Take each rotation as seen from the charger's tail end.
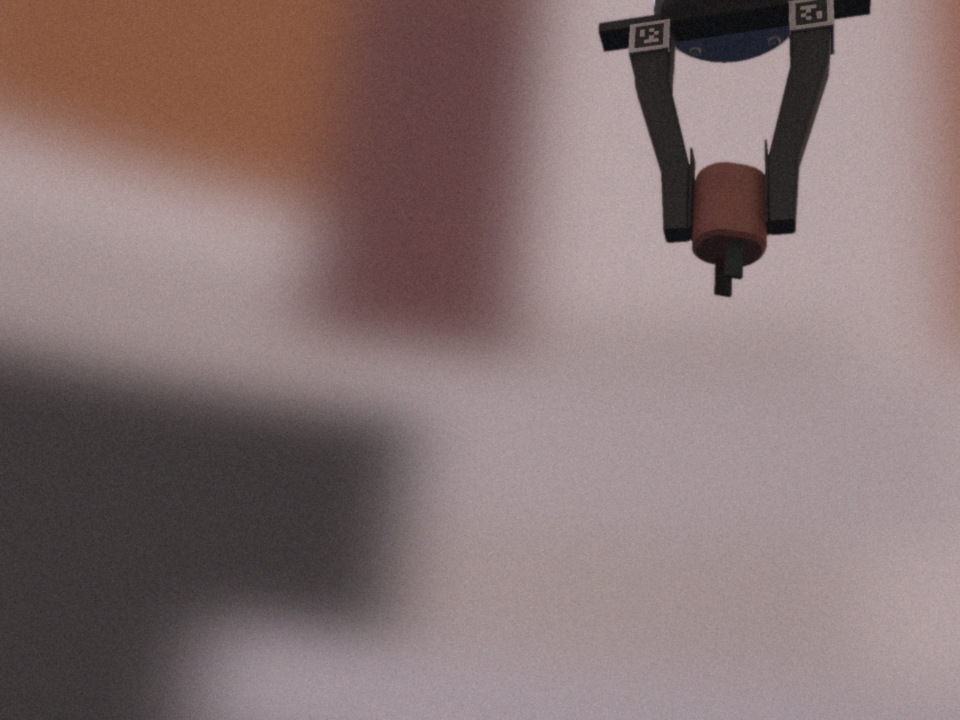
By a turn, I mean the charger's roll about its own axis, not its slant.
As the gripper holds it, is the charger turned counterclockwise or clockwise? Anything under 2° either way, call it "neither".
counterclockwise

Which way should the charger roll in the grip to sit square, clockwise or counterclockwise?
clockwise
